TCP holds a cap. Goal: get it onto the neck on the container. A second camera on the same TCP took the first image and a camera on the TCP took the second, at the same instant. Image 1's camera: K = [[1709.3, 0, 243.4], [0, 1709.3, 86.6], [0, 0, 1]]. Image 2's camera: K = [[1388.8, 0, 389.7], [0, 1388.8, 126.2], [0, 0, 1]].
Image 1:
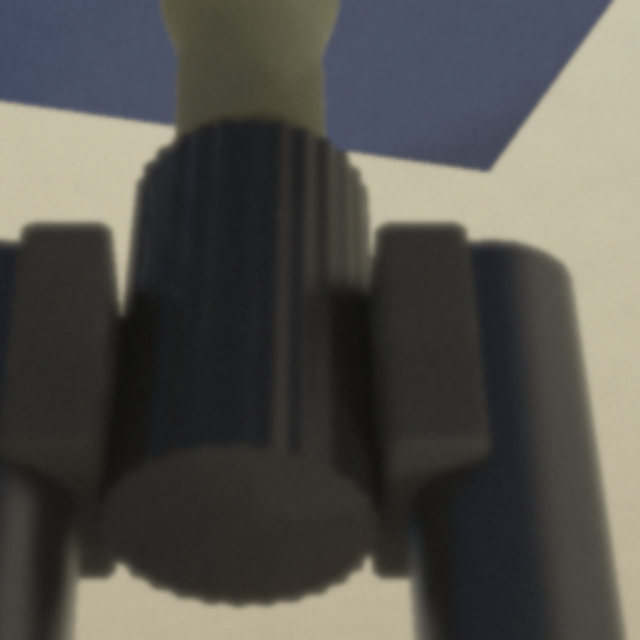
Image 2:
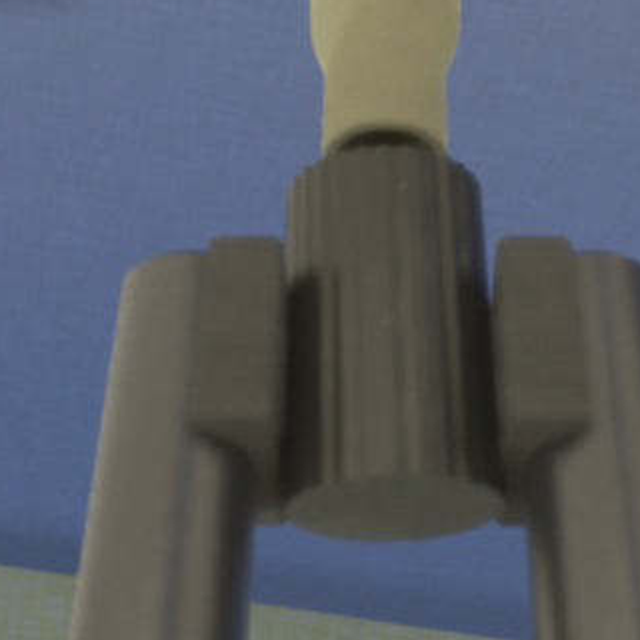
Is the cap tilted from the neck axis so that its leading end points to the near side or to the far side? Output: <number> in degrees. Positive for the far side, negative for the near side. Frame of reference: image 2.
-8
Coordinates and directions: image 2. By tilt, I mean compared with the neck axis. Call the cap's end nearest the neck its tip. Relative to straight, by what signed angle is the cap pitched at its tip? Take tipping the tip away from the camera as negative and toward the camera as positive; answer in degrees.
+8°
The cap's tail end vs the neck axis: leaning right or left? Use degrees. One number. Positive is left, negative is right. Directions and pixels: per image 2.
-2
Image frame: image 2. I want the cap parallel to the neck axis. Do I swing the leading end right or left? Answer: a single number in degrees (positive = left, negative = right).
-2
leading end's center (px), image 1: (251, 204)
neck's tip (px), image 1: (250, 159)
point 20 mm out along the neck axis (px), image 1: (250, 375)
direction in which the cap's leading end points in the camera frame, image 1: [0.03, -0.66, 0.75]
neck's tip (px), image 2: (385, 162)
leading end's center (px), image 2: (383, 197)
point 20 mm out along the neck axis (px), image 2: (384, 338)
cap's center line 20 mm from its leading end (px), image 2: (390, 395)
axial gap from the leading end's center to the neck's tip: 4.4 mm
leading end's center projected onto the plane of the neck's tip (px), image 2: (383, 161)
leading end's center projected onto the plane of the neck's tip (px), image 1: (251, 160)
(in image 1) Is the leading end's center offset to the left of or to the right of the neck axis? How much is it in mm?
0.1 mm right
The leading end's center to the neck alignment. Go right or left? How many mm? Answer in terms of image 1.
0.1 mm left
